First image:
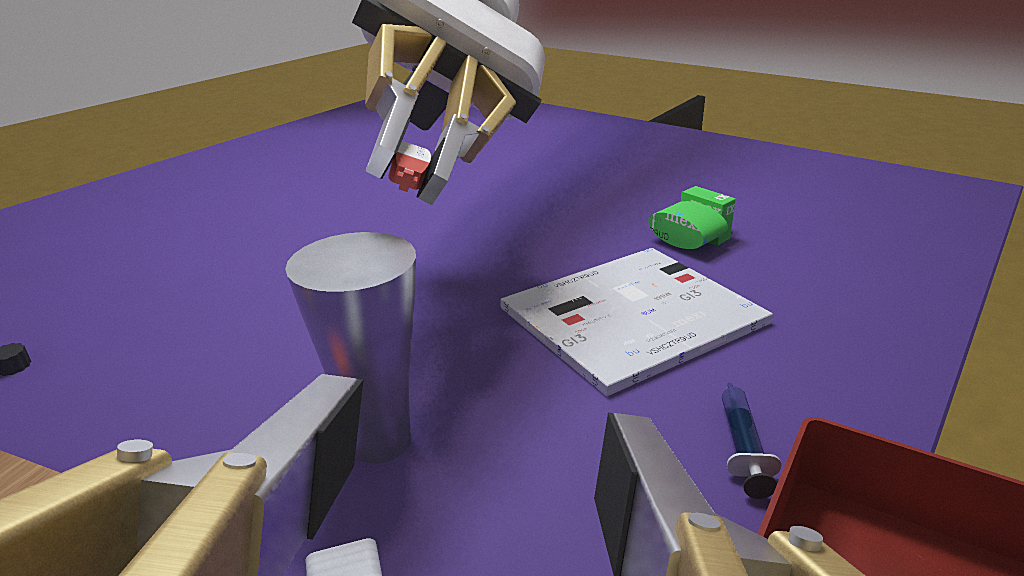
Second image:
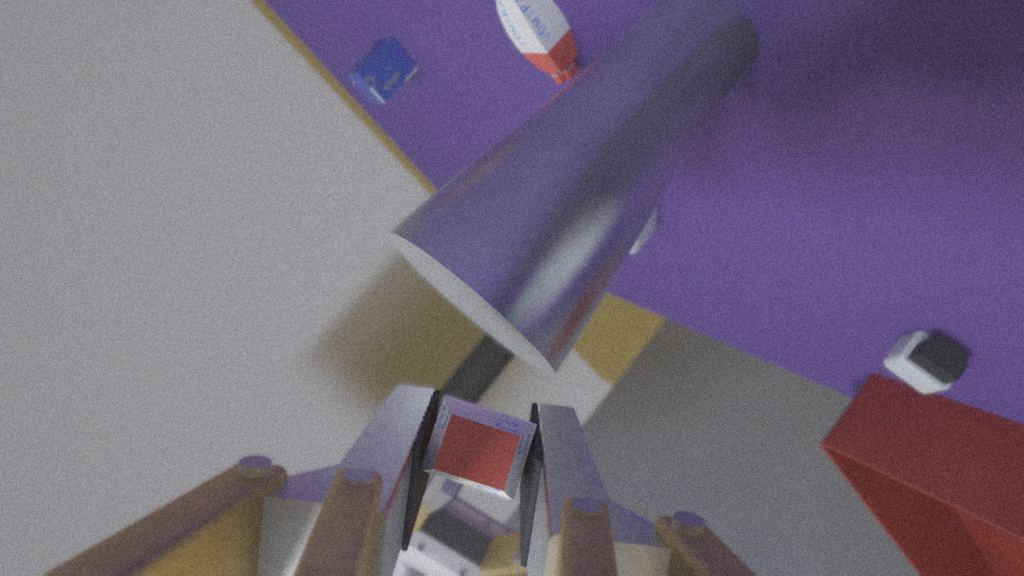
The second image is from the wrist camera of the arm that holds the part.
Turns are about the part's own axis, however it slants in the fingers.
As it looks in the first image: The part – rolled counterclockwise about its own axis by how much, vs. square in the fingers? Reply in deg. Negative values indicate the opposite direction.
10.0

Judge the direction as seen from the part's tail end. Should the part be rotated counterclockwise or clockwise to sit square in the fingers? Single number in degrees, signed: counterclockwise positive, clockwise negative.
10.0

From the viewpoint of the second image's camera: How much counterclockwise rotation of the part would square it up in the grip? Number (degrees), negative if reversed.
10.0
